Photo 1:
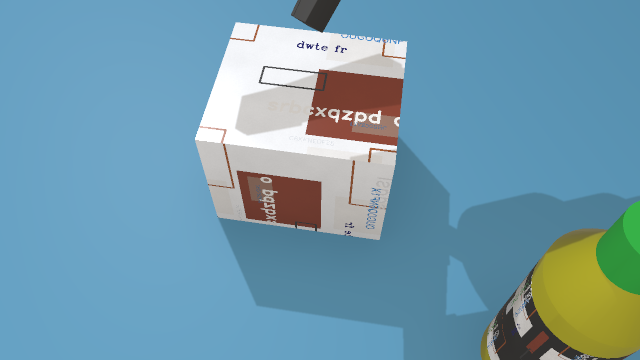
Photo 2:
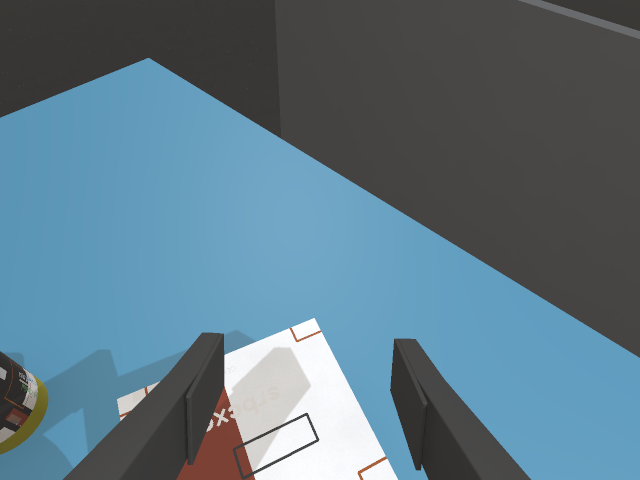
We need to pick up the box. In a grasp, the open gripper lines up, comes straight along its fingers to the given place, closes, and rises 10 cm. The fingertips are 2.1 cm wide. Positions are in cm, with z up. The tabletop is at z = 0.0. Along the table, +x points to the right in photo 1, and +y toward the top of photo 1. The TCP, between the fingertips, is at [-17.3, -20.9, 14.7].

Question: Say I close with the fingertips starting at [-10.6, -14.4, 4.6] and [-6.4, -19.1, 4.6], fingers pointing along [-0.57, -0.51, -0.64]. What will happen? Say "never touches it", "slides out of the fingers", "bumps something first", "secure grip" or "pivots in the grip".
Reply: slides out of the fingers
